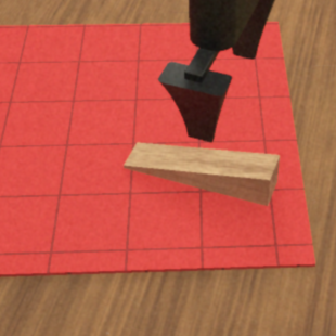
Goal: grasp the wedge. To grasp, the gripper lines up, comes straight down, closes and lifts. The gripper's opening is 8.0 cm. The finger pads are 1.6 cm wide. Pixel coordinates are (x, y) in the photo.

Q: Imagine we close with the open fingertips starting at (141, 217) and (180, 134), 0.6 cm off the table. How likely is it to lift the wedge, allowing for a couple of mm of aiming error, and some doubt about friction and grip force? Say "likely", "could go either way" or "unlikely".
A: could go either way
